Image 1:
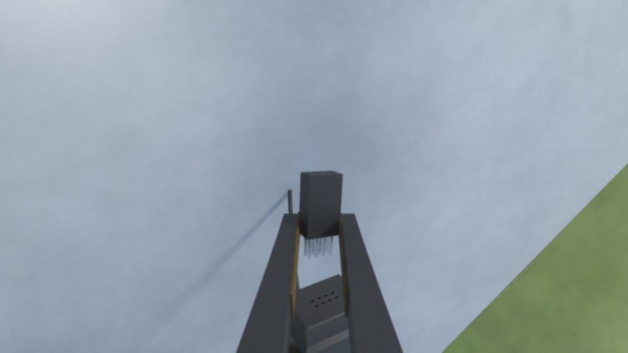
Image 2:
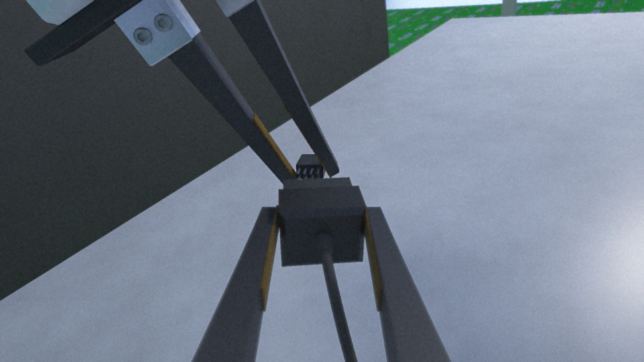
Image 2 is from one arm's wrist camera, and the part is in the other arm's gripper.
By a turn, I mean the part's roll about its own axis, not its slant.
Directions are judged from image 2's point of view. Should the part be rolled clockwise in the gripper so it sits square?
No
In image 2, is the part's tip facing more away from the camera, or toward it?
Toward
